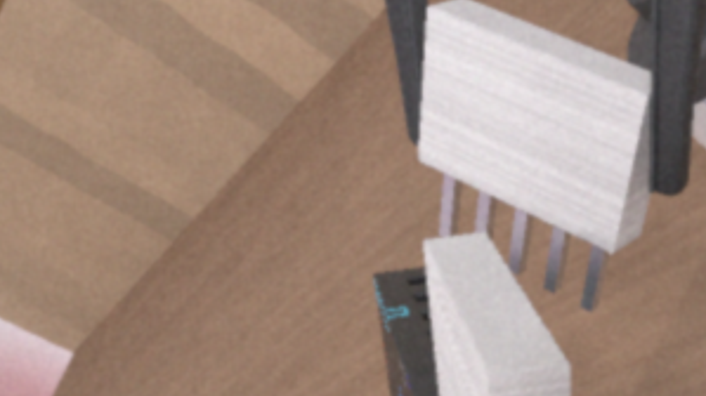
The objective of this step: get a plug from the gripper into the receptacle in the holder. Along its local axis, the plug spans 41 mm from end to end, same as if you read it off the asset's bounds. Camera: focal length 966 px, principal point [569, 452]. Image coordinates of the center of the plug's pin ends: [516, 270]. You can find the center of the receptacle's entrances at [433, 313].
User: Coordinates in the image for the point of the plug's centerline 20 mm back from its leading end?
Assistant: [531, 168]

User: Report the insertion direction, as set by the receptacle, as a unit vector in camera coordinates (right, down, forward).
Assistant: [0.02, 0.83, 0.56]

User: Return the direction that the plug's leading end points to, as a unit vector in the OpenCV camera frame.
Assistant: [-0.16, 0.73, 0.66]

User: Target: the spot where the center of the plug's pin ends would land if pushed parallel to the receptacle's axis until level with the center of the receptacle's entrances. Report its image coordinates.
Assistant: [518, 300]

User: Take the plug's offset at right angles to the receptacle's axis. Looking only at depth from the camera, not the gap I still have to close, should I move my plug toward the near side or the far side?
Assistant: Toward the near side.

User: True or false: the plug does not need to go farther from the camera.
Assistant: True

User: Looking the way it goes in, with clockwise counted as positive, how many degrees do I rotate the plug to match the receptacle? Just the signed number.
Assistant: +40.2

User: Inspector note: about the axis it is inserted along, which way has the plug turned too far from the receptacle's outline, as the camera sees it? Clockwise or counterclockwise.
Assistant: counterclockwise

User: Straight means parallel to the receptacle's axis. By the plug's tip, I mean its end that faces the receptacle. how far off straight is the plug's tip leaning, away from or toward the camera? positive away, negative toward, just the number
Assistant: +9.3°

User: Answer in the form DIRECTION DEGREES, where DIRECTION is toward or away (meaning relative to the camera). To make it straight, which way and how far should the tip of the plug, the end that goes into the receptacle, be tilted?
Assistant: toward 9.3

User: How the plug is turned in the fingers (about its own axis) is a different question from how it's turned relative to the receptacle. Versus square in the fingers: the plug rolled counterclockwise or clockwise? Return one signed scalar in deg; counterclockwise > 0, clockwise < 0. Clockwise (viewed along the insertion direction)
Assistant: +1.8

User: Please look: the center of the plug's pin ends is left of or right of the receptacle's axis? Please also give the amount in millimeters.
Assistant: 16 mm right

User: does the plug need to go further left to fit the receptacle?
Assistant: yes

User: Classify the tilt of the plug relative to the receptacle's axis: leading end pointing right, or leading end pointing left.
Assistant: left

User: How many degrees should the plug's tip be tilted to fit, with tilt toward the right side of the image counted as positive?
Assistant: 9.2°
